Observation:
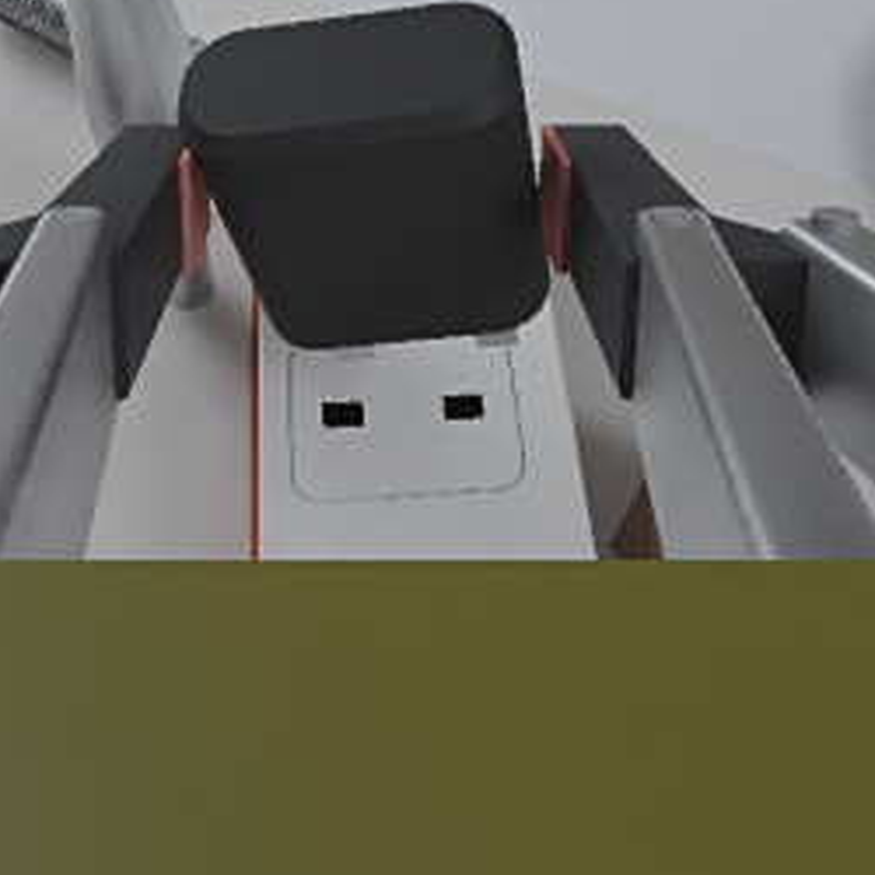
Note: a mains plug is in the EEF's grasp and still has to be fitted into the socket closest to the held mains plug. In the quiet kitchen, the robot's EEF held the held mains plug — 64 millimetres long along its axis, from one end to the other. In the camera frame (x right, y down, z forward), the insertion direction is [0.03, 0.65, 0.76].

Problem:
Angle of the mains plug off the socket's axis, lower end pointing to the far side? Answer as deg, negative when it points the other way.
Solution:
1
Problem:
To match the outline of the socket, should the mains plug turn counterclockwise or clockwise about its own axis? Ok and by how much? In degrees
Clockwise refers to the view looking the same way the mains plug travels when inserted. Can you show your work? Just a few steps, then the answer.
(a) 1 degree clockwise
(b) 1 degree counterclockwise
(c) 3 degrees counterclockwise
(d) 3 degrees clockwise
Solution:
Across its lower end, its midline runs from (337, 351) to (518, 334)
Matched to the socket, that would run from (337, 356) to (517, 329)
So it's rolled about 3° clockwise
So: c
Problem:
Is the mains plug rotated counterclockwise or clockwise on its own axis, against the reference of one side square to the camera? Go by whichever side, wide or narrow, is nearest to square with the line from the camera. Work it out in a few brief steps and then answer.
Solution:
Across its lower end, its midline runs from (337, 351) to (518, 334)
Square to the camera, that would run from (339, 369) to (514, 315)
So it's rolled about 13° clockwise
So: Clockwise
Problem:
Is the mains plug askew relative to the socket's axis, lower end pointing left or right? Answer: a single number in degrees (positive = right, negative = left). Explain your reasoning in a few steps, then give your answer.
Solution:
Lower end at (426, 342)
50 mm back along its center line: (365, 142)
If it were straight, that would be at (428, 131)
The difference has a component of 63.6 px left
At about 8.02 px/mm, that's 63.6 / 8.02 = 7.9 mm
Its top leans asin(7.9 / 50) = 9° that way, so its lower end points right
So: 9
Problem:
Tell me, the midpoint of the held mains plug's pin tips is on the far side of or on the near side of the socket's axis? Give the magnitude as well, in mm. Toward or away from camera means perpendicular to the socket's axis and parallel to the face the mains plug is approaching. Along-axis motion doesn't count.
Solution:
9.5 mm to the near side
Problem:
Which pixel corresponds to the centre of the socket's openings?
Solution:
(403, 410)
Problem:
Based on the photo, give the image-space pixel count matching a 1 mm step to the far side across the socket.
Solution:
4.9
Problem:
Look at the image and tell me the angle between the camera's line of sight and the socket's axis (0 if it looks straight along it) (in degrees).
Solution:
29
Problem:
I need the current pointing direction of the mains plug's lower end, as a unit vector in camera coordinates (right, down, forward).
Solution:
[0.18, 0.62, 0.76]
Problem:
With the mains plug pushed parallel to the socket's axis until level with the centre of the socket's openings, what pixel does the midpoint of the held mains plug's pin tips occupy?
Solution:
(425, 458)
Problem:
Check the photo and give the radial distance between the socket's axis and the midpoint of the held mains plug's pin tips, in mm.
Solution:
10.3
